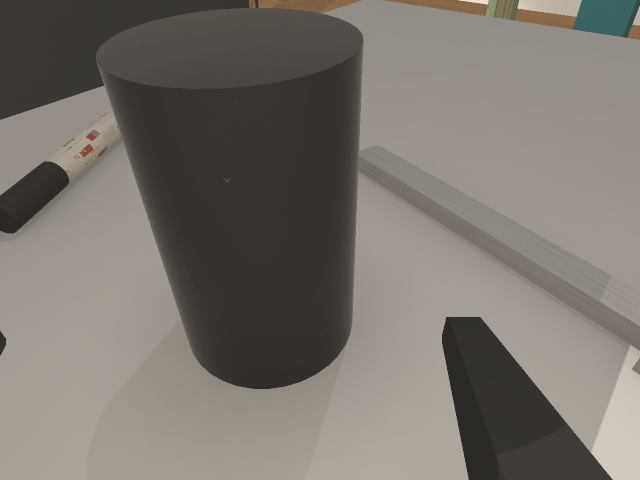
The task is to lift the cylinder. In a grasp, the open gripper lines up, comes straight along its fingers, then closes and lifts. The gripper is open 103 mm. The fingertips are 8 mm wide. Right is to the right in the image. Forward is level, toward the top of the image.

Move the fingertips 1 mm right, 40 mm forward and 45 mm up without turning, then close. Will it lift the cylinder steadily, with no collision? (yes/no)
yes

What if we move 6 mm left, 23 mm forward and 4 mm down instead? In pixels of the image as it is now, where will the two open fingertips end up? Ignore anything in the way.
[27, 272] and [400, 269]
